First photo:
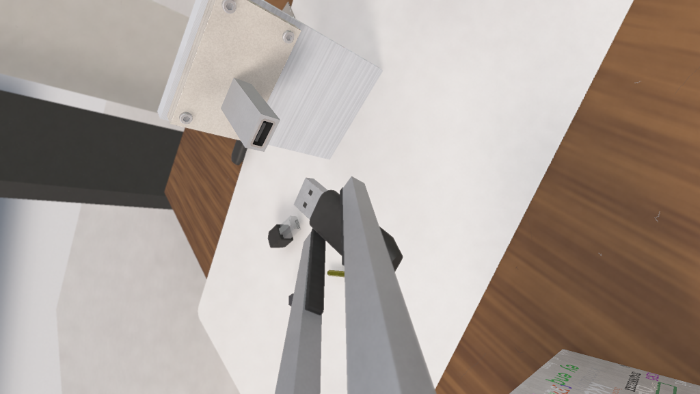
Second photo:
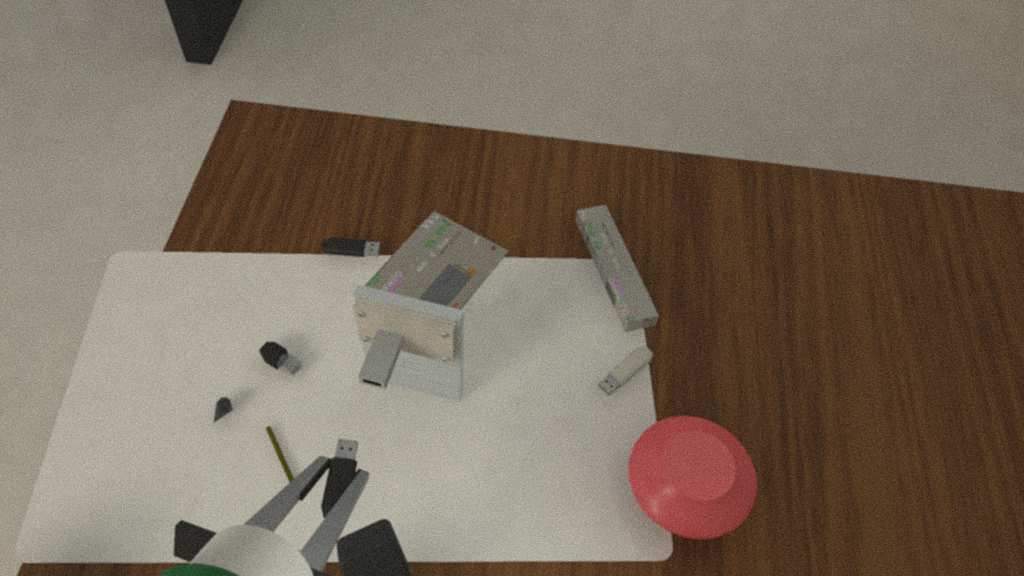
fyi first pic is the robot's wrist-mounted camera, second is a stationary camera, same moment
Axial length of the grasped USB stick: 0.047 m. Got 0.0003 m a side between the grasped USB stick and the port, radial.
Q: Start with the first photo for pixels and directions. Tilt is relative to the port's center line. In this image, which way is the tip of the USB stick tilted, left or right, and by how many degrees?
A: Left, 10 degrees

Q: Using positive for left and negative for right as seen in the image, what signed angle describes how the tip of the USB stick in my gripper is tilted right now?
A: 10°
